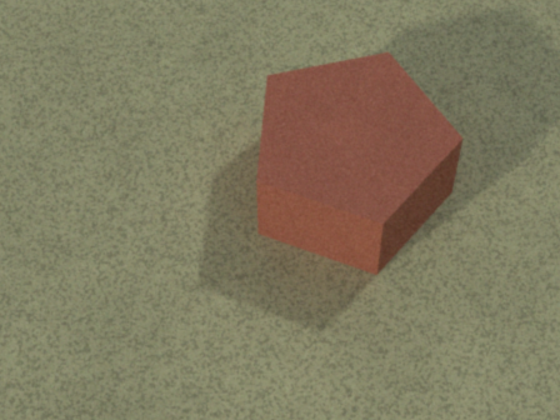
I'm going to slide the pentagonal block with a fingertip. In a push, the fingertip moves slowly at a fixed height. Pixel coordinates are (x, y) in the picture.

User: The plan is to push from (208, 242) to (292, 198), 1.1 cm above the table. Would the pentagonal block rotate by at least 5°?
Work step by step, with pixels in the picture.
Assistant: In the picture, it goes mostly right.
The center of mass is at (349, 159). Projected to the push's height, it's at (348, 168).
The push's line passes through the center of mass.
Pushing right, through the center of mass, slides it with almost no turn.
Answer: No
